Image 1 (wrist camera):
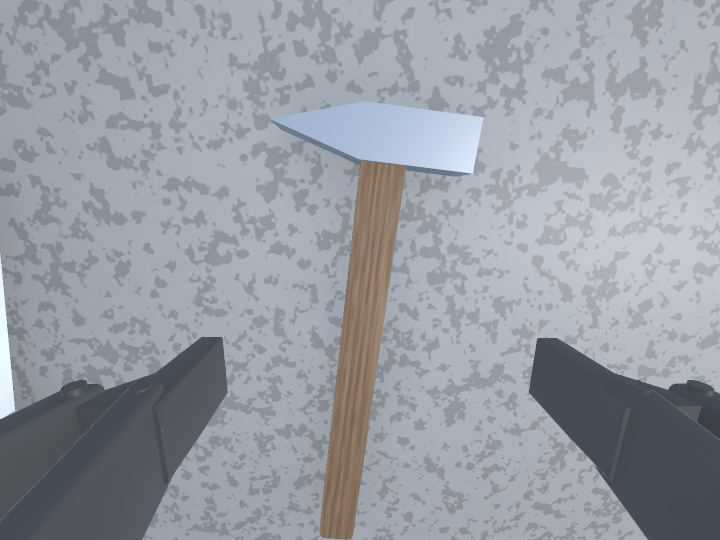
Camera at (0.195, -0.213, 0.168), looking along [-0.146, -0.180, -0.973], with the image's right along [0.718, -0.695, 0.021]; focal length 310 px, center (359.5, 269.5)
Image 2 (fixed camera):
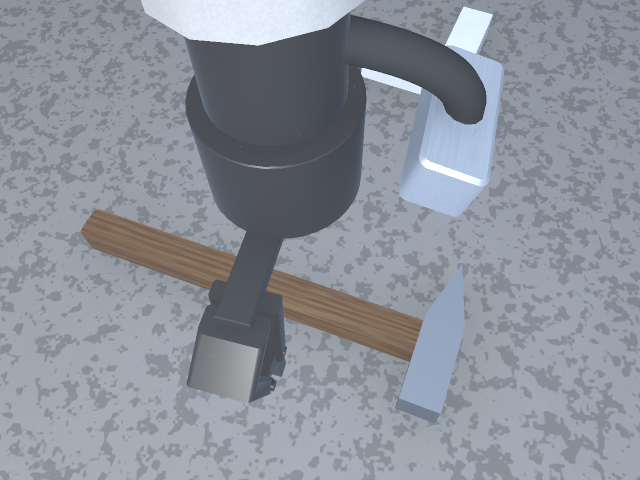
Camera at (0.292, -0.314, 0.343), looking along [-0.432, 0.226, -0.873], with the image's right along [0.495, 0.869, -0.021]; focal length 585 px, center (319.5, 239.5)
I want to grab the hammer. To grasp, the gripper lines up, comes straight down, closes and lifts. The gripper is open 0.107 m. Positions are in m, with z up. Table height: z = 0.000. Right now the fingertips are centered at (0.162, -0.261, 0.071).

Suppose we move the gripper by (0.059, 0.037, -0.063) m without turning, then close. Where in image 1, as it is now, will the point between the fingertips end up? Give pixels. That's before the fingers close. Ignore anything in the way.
(405, 174)

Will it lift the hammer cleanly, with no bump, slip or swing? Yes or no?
Yes

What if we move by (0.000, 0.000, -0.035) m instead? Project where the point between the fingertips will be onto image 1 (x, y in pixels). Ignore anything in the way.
(374, 325)

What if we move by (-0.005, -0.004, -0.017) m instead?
(374, 358)

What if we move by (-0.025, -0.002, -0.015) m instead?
(336, 388)
